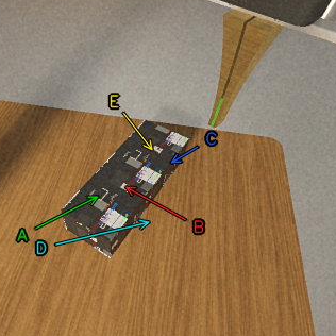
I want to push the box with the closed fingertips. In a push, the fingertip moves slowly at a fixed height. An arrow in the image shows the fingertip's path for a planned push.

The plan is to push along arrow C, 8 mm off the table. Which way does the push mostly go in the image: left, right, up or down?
left

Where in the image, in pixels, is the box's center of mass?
(129, 182)

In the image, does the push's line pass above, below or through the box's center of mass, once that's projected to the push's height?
Through it

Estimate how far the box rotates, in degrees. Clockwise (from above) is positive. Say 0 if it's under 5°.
0
